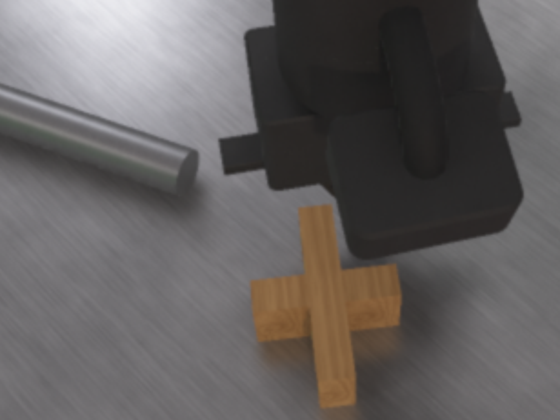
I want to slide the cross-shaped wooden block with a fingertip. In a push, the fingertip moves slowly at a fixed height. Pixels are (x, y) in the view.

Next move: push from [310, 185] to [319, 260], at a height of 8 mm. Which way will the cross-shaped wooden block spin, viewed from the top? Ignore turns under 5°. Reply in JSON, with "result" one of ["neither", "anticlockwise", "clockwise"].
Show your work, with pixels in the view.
In the view, it goes mostly down.
The center of mass is at [326, 303]. Projected to the push's height, it's at [326, 310].
The push's line passes through the center of mass.
Pushing down, through the center of mass, slides it with almost no turn.
Answer: {"result": "neither"}
